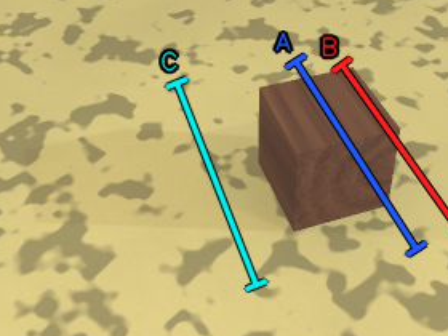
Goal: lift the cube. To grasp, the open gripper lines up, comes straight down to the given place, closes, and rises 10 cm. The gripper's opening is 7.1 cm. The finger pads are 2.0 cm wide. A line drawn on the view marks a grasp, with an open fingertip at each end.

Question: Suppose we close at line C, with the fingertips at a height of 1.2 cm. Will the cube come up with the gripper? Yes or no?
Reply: No
